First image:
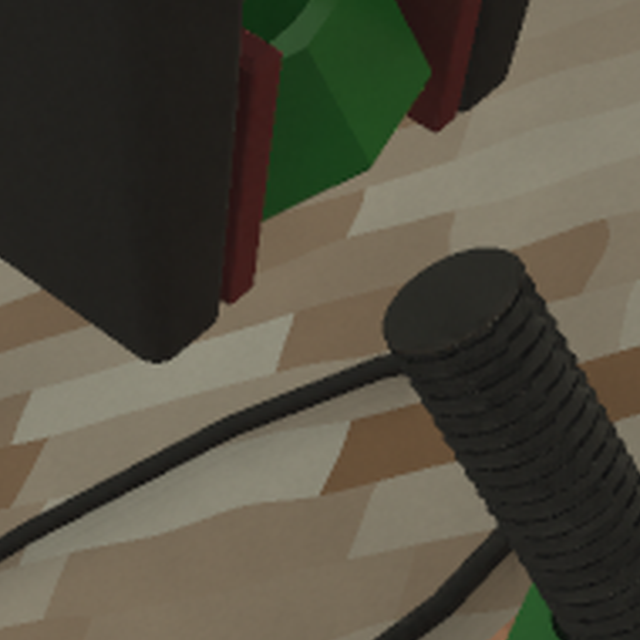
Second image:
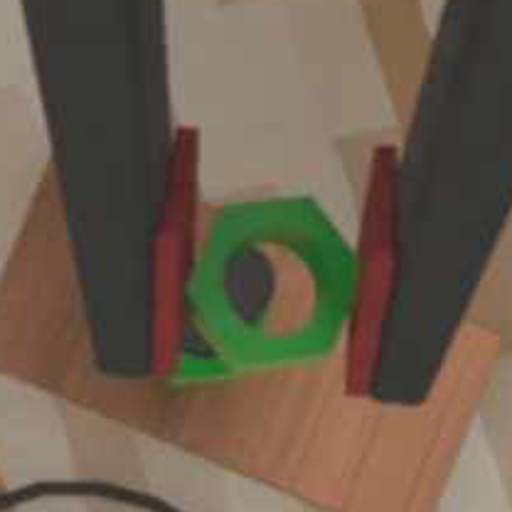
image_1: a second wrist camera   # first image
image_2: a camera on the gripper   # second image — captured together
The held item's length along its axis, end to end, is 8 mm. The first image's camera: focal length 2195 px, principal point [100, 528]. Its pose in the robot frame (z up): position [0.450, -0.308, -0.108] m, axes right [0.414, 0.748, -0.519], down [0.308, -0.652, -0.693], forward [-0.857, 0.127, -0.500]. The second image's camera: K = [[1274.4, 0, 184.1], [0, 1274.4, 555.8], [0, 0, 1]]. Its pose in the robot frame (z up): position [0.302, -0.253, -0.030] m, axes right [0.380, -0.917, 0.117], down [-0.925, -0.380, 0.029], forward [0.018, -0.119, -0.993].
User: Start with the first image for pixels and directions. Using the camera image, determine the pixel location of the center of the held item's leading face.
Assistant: [295, 146]
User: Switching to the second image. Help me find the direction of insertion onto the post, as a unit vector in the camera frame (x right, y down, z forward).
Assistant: [-0.12, -0.03, 0.99]
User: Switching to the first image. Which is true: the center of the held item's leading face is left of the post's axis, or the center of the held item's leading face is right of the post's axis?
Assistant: left
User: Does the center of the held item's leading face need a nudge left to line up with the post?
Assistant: no
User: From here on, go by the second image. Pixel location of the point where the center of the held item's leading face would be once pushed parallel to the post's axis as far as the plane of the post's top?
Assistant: [244, 314]
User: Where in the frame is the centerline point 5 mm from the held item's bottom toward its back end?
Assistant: [271, 286]
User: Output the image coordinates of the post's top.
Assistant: [236, 281]
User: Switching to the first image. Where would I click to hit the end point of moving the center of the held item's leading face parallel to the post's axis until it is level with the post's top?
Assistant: [393, 308]
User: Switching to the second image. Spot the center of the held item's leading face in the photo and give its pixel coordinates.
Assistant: [264, 294]
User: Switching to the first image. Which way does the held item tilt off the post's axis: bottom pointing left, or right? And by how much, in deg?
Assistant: left, 2 degrees
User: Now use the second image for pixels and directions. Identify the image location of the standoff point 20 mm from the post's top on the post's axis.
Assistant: [267, 244]
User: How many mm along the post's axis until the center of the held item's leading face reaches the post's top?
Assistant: 13 mm
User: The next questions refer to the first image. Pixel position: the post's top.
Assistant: [448, 295]
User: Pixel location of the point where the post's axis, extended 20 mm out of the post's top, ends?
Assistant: [297, 37]
